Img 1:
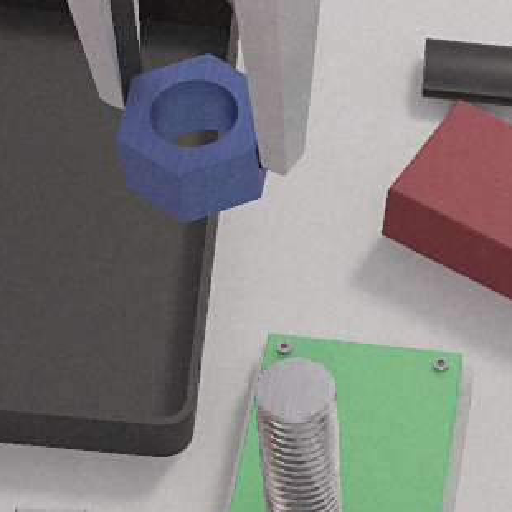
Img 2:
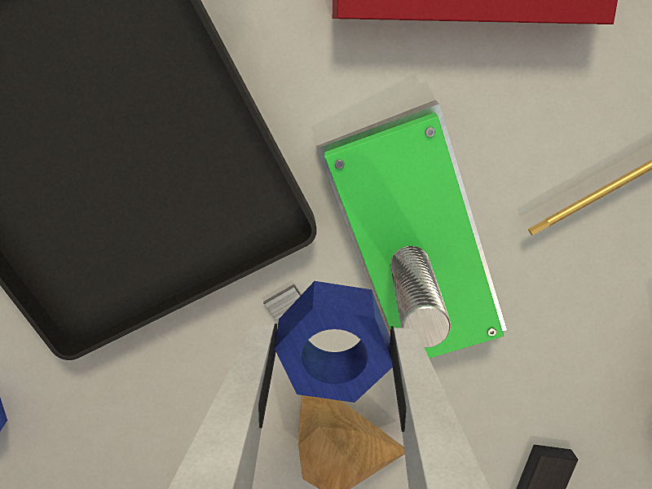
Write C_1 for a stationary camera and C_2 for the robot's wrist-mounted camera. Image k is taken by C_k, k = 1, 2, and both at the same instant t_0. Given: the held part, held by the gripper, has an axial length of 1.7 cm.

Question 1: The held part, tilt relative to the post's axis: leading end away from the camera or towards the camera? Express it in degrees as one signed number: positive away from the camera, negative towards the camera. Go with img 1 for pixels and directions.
2
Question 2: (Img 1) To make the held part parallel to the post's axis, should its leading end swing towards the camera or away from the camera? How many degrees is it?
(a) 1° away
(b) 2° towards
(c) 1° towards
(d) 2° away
b
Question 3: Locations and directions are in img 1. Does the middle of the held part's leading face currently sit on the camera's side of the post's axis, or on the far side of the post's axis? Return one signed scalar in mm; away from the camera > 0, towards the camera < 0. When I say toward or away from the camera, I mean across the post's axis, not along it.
39.4
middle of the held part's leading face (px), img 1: (200, 162)
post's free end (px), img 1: (294, 388)
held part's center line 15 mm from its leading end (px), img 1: (194, 119)
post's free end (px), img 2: (426, 328)
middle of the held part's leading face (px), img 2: (334, 326)
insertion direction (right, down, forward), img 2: [0.02, -0.39, 0.92]
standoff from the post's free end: 38.2 mm
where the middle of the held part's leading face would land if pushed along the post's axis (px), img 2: (335, 276)
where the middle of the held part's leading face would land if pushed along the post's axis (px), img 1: (212, 268)
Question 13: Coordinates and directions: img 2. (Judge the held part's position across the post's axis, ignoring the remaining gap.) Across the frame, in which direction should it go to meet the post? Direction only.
right
